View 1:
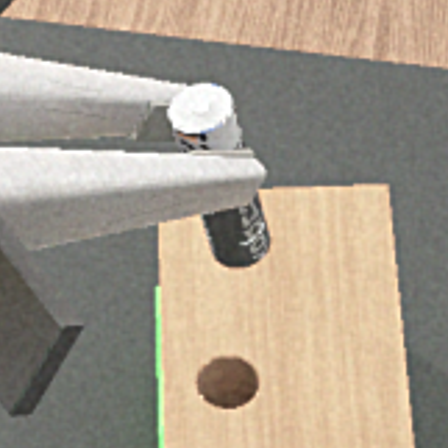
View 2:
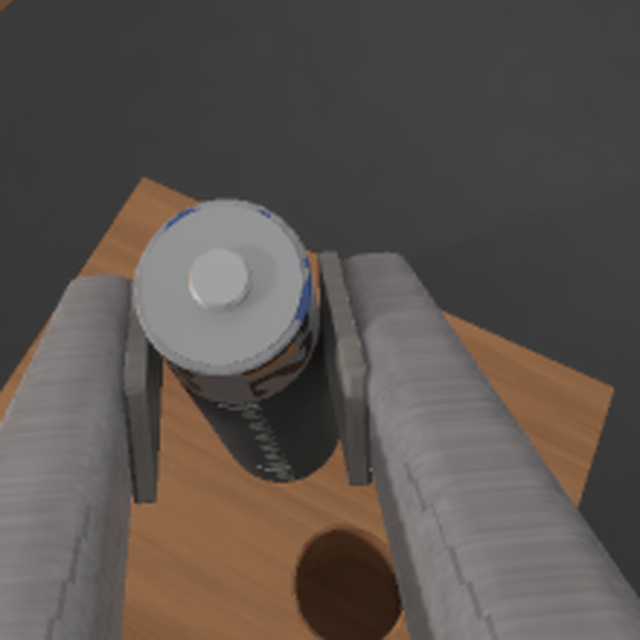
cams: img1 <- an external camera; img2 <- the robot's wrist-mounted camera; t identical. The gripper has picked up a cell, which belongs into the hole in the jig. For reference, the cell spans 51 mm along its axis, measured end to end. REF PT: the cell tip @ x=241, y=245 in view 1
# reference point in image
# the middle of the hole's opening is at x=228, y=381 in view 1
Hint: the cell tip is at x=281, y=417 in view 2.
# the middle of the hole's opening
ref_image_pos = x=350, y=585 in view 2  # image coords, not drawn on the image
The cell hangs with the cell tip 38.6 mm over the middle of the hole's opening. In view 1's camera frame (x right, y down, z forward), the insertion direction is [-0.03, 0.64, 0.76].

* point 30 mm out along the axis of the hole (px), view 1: x=227, y=309
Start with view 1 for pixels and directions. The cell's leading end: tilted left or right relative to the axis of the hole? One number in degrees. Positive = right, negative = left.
10
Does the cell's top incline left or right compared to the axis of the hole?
left
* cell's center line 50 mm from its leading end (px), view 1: x=200, y=107
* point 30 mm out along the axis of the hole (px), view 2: x=360, y=518
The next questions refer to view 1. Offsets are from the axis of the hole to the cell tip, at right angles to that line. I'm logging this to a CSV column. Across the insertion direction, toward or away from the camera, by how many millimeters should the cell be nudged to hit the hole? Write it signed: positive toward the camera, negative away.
12.1
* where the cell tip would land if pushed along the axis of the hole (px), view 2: x=283, y=518
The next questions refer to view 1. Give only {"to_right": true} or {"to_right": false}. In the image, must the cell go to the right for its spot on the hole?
{"to_right": false}
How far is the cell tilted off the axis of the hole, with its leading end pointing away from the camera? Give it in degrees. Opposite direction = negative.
-1
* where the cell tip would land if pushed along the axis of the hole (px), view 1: x=241, y=340
